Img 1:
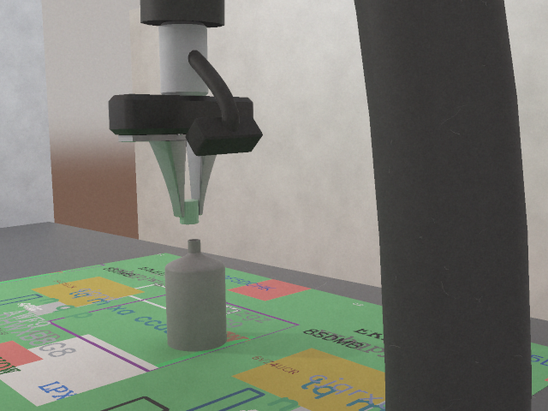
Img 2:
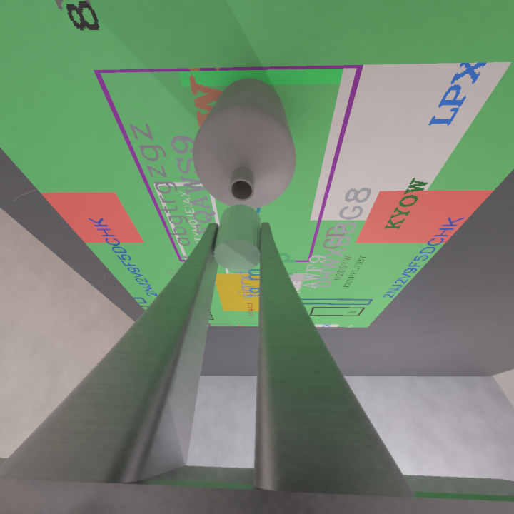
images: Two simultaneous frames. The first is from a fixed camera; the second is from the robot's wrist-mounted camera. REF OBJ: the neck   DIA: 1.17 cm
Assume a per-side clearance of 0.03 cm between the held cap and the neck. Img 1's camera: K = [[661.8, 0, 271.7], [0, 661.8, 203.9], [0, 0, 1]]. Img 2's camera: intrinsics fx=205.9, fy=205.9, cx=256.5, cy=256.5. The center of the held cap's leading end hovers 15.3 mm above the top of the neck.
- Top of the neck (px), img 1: x=194, y=240
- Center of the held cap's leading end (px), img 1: x=189, y=222
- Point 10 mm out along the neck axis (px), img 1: x=193, y=229
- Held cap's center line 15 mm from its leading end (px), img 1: x=188, y=206
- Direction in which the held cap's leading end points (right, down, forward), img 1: [0.02, 0.99, 0.15]
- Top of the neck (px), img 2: x=241, y=190
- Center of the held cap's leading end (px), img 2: x=240, y=221
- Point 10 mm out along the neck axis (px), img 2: x=240, y=202
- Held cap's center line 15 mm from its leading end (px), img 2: x=238, y=245
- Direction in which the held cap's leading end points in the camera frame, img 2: [0.00, -0.74, 0.68]
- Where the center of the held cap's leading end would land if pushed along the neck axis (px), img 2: x=243, y=201
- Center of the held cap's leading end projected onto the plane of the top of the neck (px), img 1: x=190, y=239
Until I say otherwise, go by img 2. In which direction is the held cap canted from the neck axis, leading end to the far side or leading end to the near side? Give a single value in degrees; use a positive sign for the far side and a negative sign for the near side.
+1
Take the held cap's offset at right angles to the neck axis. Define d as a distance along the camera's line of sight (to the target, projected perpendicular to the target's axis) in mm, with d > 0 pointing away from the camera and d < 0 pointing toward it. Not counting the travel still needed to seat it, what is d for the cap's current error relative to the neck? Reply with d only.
5.8
